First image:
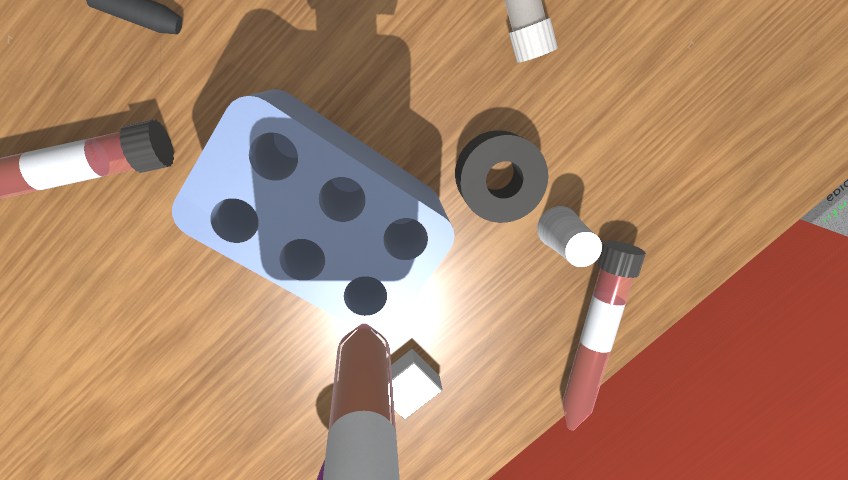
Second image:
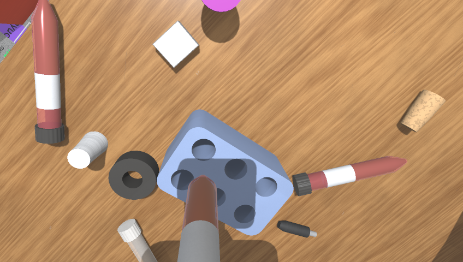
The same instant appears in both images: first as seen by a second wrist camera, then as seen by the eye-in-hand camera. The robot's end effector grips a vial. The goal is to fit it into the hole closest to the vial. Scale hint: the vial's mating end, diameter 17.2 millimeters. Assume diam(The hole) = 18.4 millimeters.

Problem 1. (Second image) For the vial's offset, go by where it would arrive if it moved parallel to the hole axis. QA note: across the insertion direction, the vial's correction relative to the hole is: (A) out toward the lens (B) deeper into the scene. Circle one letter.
A
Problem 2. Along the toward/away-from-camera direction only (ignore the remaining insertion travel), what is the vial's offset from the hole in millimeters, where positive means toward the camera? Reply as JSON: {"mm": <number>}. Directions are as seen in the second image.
{"mm": -4.3}
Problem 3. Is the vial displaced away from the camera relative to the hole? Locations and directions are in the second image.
Yes
